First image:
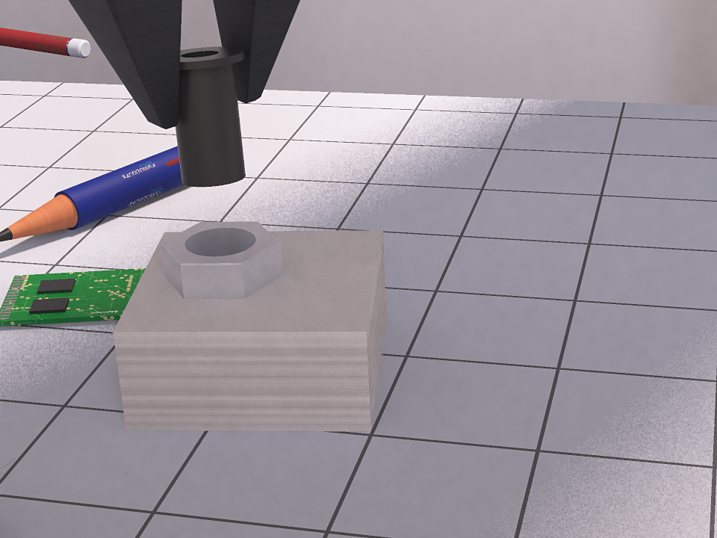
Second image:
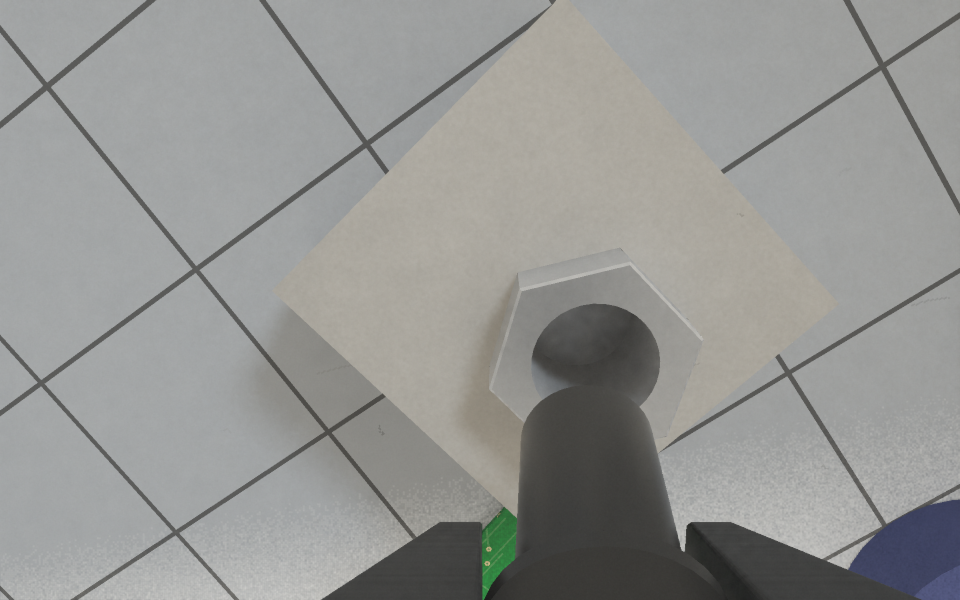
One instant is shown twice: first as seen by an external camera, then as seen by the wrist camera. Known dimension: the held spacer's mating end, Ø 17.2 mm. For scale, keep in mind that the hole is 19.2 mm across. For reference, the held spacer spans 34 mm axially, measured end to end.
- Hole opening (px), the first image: [220, 241]
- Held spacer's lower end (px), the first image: [213, 178]
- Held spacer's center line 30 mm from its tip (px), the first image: [201, 67]
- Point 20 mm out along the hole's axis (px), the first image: [213, 172]
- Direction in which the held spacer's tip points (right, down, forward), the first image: [0.08, 0.95, 0.30]
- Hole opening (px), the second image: [595, 365]
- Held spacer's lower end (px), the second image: [586, 443]
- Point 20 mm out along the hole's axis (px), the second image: [615, 422]
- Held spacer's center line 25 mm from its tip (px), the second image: [599, 580]
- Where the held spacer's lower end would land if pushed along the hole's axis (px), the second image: [574, 395]
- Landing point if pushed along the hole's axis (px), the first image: [218, 233]
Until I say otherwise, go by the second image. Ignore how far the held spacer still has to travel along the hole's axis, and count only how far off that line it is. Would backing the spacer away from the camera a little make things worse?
Yes
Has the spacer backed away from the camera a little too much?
Yes
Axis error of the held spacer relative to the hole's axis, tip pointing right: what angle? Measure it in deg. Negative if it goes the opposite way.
5
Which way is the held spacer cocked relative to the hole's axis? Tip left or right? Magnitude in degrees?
Right, 5°
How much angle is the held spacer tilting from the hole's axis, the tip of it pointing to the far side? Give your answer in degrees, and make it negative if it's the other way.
-5
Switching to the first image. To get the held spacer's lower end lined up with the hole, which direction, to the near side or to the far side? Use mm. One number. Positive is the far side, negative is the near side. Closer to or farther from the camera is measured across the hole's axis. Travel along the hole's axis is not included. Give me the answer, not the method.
-5.6
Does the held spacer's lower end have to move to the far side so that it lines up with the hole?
No
